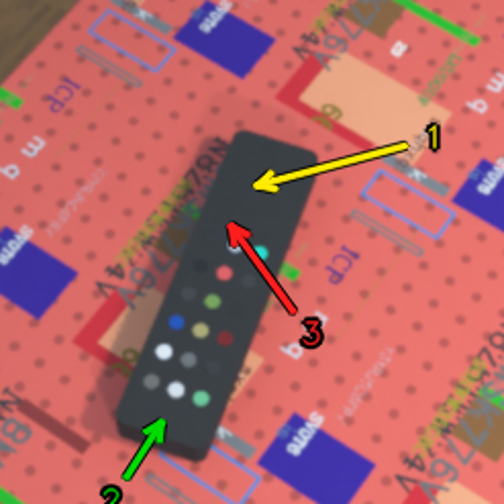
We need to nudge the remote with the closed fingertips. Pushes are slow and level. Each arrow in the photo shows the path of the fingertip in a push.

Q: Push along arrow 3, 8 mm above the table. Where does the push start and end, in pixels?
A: From (293, 311) to (231, 226)

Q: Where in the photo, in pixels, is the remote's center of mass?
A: (221, 289)

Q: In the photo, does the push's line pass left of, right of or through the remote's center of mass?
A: Right of it

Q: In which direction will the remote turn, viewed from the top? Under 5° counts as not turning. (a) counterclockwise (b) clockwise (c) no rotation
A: a
